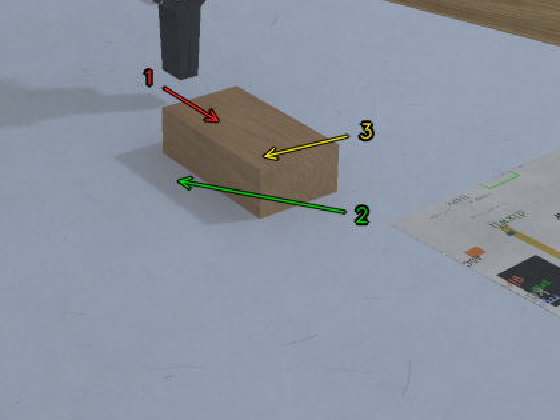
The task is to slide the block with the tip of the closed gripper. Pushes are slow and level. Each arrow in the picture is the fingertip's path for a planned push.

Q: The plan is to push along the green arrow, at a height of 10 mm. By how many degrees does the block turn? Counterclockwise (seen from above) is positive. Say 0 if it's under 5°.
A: -42
